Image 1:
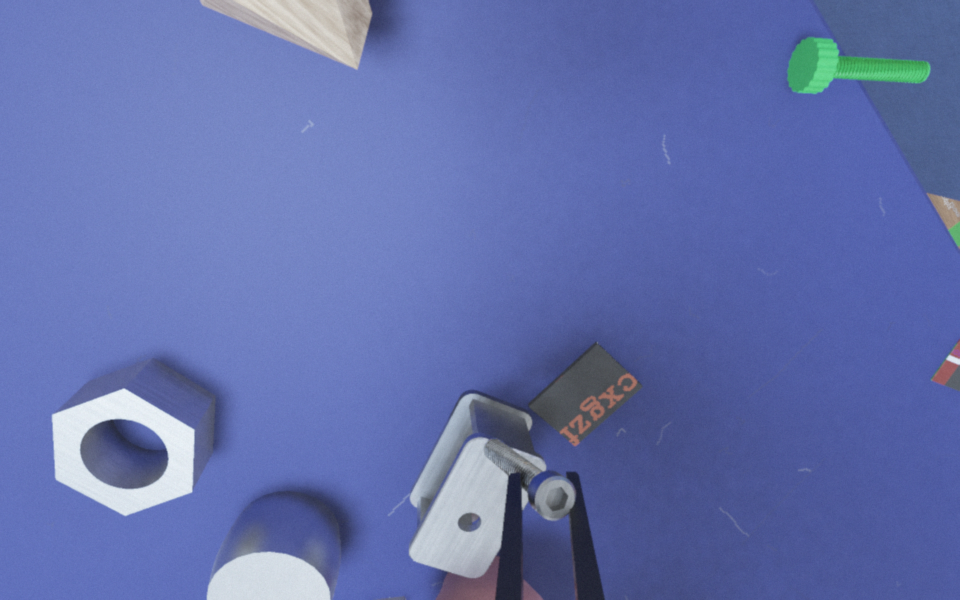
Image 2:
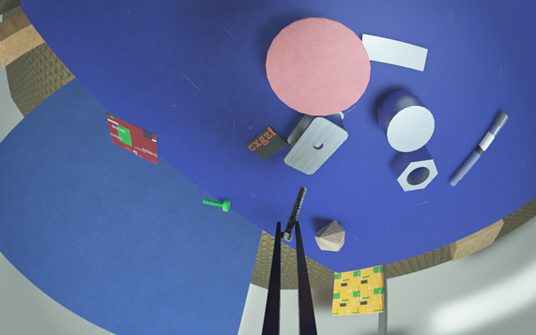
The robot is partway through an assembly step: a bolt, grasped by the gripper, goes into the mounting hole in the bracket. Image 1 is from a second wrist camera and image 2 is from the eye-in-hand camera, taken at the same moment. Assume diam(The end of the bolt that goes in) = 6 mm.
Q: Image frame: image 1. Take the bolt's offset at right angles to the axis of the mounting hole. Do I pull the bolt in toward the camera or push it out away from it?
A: Push it out away from the camera, 33.4 mm.
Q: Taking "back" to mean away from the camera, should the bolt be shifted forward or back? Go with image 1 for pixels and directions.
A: back
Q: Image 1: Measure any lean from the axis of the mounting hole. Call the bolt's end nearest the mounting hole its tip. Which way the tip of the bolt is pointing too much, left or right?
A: It points too much to the left.
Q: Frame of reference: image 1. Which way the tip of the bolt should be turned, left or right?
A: It should be turned to the right.
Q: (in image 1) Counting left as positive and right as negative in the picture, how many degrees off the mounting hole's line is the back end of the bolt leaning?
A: -14°
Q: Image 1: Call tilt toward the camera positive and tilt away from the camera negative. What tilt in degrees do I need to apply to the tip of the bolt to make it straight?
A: +18°
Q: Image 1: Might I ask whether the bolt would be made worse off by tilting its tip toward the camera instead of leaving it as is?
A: No
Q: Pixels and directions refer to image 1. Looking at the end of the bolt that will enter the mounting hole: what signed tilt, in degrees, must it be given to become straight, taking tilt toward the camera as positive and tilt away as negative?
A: 18°
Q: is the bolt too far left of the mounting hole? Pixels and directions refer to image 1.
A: no
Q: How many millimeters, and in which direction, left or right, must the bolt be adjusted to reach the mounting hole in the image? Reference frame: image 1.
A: 9.9 mm, left
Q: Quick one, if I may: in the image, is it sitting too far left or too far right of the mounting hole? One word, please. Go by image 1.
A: right
